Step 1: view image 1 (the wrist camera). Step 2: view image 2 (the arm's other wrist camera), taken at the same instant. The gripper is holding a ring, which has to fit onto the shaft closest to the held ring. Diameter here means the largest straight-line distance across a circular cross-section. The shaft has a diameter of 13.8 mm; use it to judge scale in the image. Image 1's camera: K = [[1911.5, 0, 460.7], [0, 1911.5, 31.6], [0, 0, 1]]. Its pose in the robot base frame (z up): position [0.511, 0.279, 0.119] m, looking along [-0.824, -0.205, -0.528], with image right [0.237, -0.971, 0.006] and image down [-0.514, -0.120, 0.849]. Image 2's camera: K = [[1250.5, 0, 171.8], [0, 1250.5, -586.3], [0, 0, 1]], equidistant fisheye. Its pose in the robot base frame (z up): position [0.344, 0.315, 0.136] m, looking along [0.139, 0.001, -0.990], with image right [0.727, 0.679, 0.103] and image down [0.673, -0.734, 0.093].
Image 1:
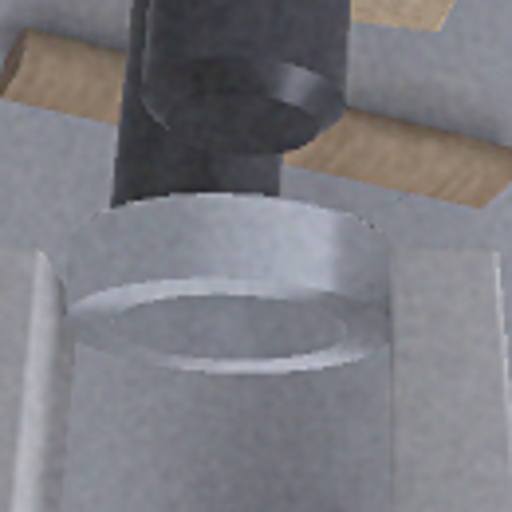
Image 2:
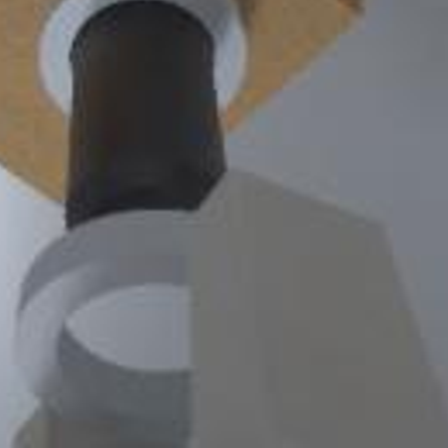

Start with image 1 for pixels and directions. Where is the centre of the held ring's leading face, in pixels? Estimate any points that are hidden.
[234, 248]

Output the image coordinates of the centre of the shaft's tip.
[241, 125]

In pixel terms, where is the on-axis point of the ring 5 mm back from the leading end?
[230, 323]

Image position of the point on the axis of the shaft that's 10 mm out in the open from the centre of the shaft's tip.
[231, 267]

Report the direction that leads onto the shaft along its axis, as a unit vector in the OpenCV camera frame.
[0.01, -0.89, 0.45]

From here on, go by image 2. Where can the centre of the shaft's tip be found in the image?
[149, 232]

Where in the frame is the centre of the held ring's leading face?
[159, 308]

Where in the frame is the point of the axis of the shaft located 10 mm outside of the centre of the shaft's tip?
[152, 312]

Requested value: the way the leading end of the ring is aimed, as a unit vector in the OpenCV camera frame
[0.00, -0.03, 1.00]

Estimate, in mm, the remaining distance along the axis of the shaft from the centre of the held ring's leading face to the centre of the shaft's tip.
9.0 mm

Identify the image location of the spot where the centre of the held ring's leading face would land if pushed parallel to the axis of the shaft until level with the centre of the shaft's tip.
[155, 237]

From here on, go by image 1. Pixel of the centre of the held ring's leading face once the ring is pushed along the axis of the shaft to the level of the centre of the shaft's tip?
[244, 121]

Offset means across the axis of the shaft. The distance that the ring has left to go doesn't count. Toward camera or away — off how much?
0.7 mm toward the camera.

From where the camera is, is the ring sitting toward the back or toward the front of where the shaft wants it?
front
